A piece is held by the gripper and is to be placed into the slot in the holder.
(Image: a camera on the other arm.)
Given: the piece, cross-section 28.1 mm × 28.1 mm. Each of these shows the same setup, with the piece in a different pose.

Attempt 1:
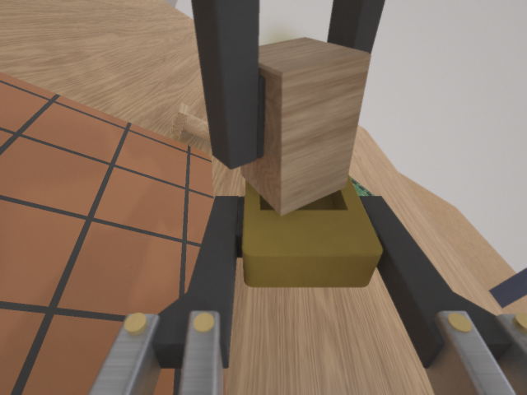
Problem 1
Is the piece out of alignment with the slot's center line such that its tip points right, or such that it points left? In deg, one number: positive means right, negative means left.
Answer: +3
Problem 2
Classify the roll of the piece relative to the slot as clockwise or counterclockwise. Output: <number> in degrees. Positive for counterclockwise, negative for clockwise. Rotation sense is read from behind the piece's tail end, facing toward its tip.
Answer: +30
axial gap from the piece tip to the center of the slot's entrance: 1.0 mm

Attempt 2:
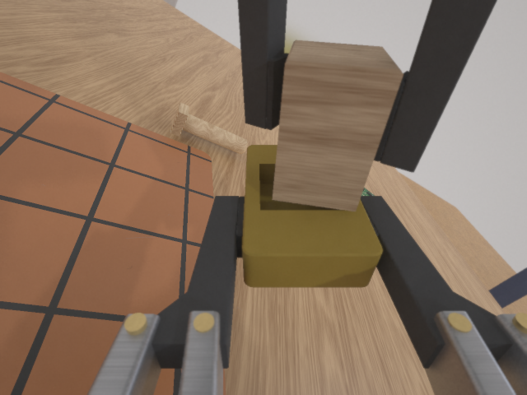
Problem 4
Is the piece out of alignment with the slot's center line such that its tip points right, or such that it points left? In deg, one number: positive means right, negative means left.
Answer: -2
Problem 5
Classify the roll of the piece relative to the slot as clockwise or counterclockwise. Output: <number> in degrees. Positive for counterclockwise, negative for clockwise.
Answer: -10
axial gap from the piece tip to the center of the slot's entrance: 0.6 mm

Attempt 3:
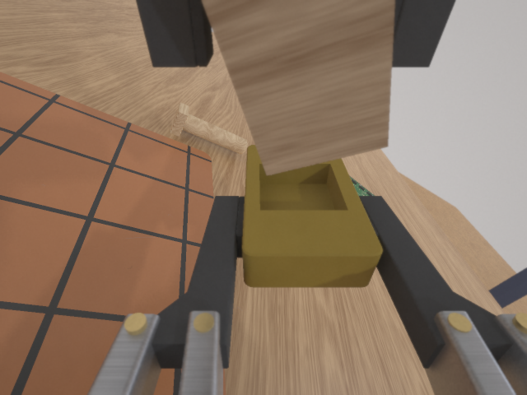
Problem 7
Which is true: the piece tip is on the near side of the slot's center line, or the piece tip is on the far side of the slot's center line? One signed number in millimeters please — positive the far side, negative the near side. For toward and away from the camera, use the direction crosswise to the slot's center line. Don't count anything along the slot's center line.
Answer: -16.3
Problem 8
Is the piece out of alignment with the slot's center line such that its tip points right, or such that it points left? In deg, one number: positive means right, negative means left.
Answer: +15
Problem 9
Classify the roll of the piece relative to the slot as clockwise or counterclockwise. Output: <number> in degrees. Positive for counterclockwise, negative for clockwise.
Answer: 0
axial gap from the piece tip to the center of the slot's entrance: 29.9 mm
